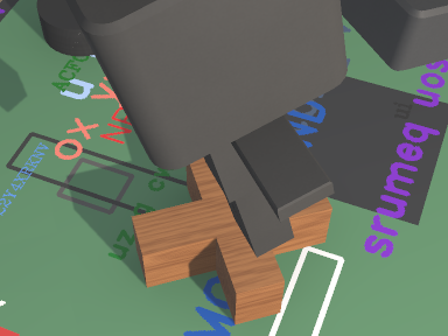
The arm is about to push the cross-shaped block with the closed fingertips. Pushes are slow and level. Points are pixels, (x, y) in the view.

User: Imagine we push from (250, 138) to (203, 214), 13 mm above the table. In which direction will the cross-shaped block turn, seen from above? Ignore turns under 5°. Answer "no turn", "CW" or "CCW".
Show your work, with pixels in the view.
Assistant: In the view, it goes mostly down.
The center of mass is at (231, 229).
The push's line passes left of the center of mass.
Pushing down, left of the center of mass, turns it counterclockwise.
Answer: CCW
